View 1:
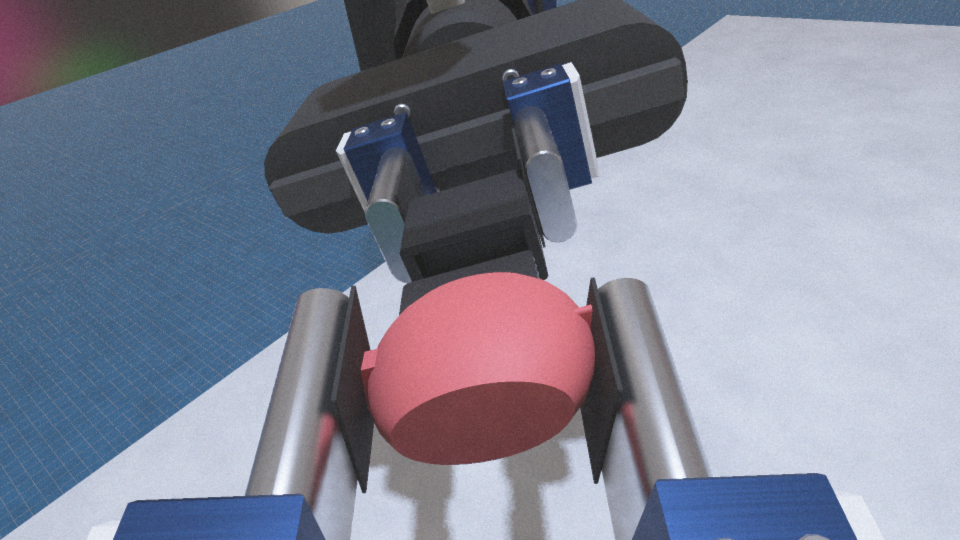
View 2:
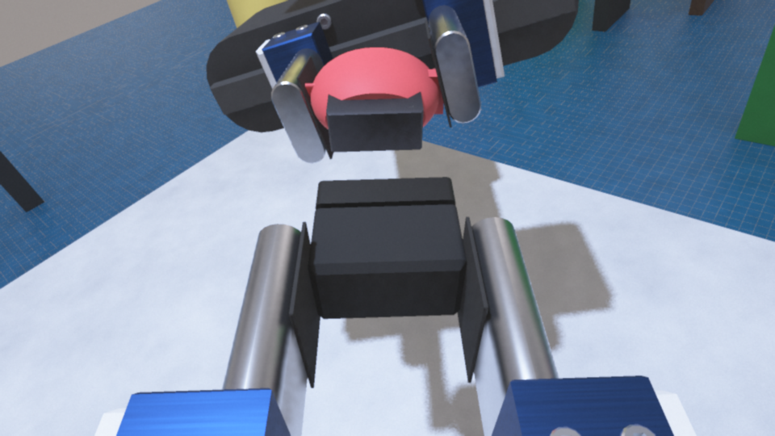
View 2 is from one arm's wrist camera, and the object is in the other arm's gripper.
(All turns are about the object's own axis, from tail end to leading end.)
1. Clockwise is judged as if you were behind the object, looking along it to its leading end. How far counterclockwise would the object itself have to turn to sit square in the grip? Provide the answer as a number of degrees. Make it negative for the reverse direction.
-16
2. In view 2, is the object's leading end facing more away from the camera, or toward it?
Toward
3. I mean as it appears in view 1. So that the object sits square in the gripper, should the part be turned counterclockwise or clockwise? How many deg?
Clockwise, 16 deg
